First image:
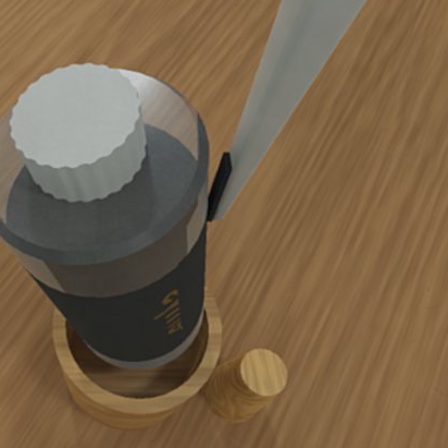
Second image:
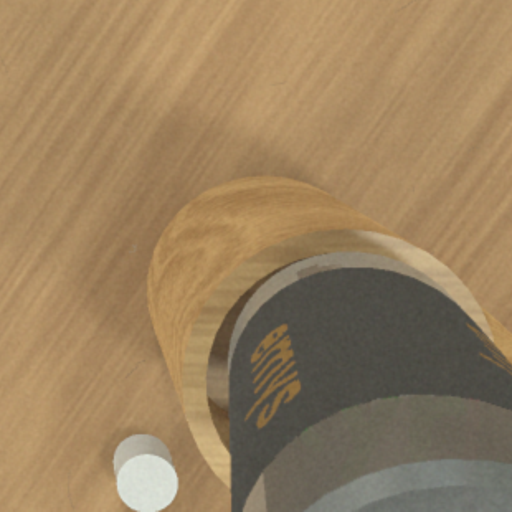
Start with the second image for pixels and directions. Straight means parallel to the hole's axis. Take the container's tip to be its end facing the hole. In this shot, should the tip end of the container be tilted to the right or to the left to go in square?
It should be tilted to the left.
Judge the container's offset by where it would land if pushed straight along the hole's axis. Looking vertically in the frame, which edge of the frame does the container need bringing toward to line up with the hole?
The bottom edge
